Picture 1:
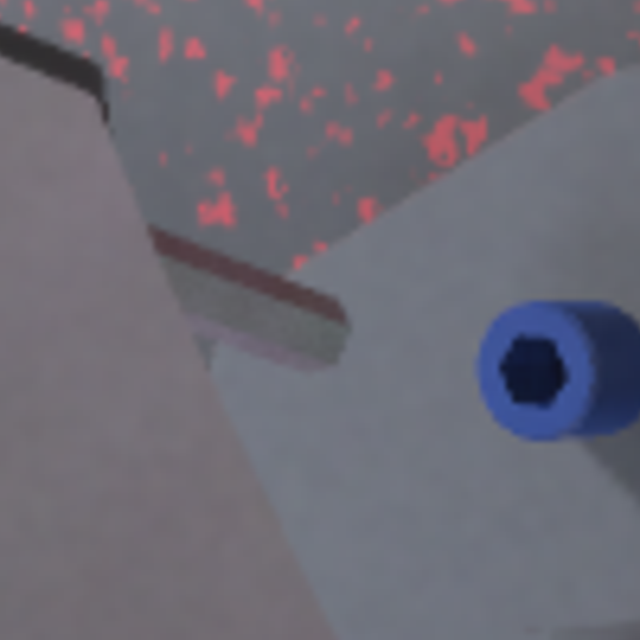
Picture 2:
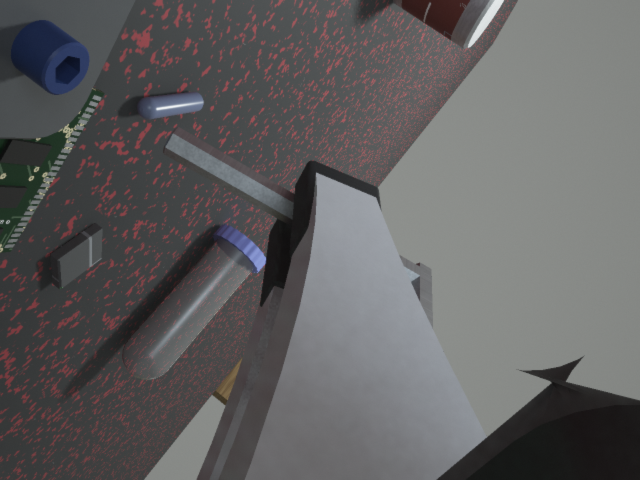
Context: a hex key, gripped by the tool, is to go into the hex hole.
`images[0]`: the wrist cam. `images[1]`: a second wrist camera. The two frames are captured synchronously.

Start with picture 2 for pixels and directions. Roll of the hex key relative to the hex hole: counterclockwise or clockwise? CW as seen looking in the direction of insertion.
counterclockwise
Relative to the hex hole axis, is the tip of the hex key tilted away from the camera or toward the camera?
toward
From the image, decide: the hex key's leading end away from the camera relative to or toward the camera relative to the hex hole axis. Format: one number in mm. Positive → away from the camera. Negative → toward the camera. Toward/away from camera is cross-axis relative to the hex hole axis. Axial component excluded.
3.1
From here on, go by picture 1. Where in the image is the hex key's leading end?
(326, 338)
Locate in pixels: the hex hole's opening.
(533, 371)
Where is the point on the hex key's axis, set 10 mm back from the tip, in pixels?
(213, 295)
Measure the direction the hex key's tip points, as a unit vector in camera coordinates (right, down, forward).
[0.86, 0.31, 0.41]
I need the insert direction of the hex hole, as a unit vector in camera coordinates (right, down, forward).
[0.81, 0.01, 0.59]
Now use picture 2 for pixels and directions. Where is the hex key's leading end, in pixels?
(169, 139)
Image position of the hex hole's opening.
(67, 70)
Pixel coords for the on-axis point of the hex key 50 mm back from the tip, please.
(397, 269)
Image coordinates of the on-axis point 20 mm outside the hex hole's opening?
(151, 132)
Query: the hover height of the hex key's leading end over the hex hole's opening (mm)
21.9 mm
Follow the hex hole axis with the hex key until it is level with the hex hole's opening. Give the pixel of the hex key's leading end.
(79, 73)
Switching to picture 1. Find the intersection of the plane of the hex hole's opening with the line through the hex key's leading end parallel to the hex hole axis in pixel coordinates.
(518, 332)
